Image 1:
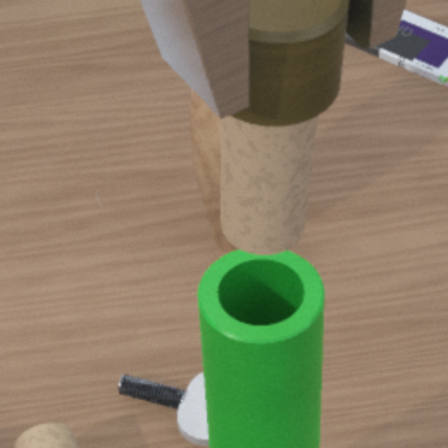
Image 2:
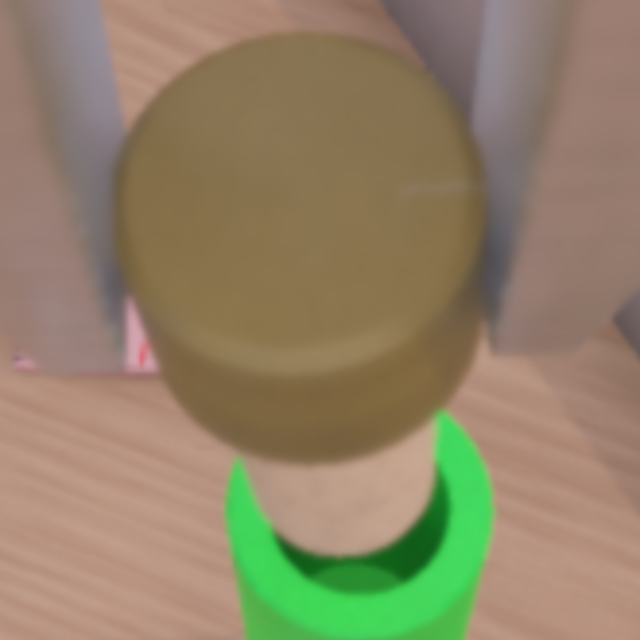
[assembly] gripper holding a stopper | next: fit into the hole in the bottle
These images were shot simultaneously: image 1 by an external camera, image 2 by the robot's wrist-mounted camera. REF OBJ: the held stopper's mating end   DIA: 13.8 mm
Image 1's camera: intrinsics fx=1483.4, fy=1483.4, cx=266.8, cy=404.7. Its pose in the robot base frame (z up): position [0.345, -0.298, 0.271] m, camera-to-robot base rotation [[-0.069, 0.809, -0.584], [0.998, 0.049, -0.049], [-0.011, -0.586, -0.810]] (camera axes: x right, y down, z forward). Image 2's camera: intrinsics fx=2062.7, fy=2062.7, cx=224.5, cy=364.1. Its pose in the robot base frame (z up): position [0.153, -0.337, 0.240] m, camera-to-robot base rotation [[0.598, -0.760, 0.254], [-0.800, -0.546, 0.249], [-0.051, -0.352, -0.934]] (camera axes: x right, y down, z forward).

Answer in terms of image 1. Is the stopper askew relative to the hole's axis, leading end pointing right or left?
Left
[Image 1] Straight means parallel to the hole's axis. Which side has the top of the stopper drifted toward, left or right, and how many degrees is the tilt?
Right, 3°
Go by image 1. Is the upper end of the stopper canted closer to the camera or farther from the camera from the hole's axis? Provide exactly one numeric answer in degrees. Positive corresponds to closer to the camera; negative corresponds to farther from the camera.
-1
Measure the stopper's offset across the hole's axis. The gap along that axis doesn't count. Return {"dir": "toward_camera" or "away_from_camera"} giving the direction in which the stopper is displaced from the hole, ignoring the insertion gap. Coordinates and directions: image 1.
{"dir": "away_from_camera"}
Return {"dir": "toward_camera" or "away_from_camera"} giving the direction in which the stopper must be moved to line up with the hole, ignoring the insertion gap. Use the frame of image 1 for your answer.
{"dir": "toward_camera"}
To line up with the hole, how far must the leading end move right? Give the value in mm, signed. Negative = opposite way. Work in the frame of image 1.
-0.5
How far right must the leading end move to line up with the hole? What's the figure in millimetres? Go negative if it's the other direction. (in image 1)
-0.5
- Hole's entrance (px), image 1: (261, 291)
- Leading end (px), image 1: (262, 224)
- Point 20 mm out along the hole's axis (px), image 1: (259, 205)
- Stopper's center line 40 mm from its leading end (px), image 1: (275, 13)
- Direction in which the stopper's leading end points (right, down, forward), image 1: [-0.04, 0.60, 0.80]
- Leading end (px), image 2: (341, 466)
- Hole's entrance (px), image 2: (359, 506)
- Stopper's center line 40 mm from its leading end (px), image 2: (300, 222)
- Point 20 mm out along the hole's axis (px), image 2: (362, 420)
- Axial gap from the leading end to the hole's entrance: 14.0 mm
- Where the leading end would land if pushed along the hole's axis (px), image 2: (341, 522)
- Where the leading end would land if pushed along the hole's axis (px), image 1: (264, 283)
